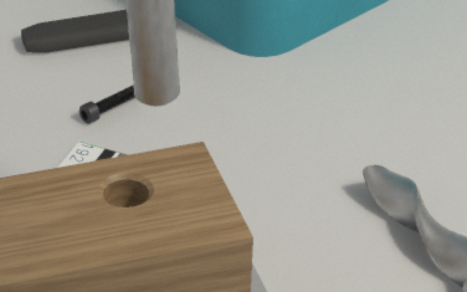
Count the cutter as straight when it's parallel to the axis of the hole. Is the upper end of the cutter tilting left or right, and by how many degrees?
Left, 4 degrees
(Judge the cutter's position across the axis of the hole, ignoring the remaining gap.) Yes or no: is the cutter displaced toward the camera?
No
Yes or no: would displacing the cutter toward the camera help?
Yes
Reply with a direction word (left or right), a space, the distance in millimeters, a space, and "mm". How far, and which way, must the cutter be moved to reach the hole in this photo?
left 8.4 mm
